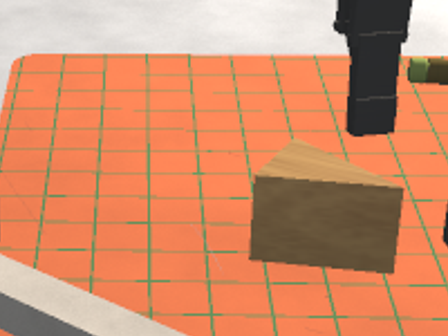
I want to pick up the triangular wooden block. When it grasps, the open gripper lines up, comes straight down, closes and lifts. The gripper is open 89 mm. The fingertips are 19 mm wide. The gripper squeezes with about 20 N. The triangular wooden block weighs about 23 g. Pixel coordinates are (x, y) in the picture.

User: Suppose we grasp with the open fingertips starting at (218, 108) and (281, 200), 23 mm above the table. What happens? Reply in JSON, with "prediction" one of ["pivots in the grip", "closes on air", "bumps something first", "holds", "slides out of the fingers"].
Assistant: {"prediction": "bumps something first"}
